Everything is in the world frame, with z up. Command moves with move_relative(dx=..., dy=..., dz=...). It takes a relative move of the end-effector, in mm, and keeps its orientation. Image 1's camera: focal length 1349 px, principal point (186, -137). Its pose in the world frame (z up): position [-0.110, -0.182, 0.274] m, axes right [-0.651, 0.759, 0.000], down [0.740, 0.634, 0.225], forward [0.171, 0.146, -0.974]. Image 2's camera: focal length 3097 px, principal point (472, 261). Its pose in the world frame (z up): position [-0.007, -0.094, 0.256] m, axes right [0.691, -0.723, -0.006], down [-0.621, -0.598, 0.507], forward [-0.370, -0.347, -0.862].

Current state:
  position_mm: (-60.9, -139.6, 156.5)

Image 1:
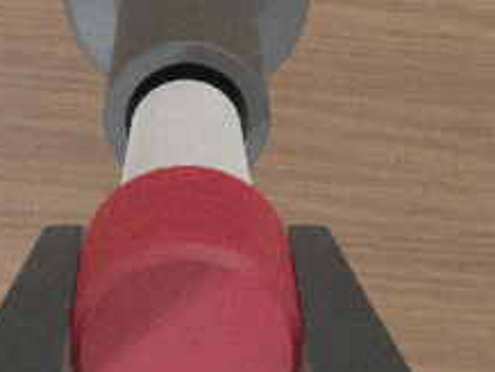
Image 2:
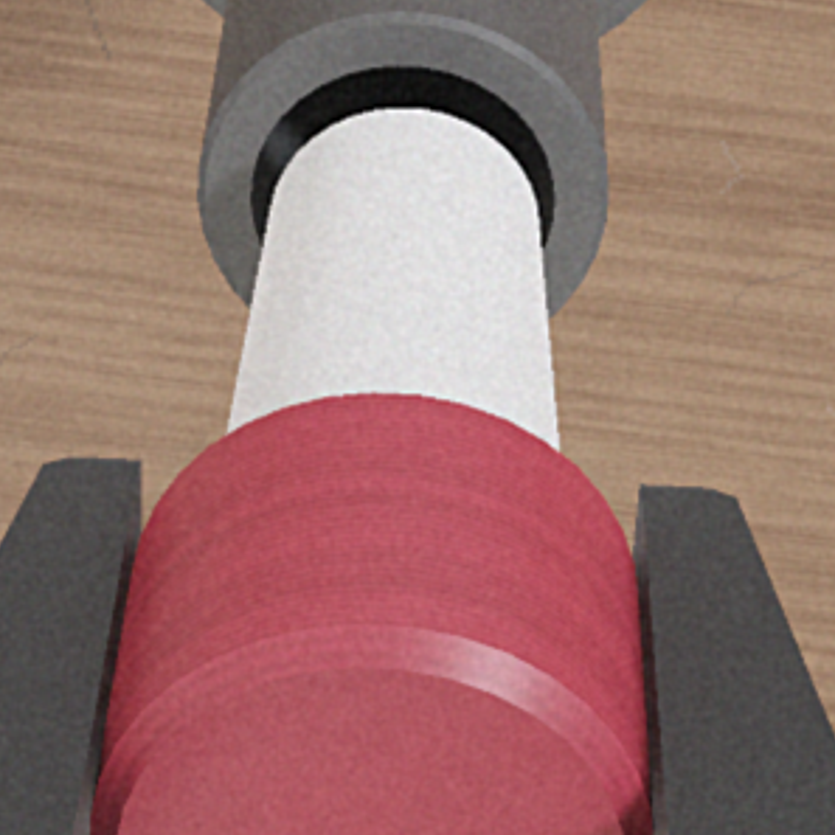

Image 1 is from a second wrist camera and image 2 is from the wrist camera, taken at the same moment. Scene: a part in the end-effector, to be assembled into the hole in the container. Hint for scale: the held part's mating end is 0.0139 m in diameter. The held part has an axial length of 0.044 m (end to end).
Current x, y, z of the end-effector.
(-60.9, -139.6, 156.5)
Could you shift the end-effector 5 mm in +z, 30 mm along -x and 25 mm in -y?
move_relative(dx=-30.0, dy=-25.0, dz=5.0)
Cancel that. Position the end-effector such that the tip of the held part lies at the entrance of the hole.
move_relative(dx=-0.1, dy=0.0, dz=-2.6)
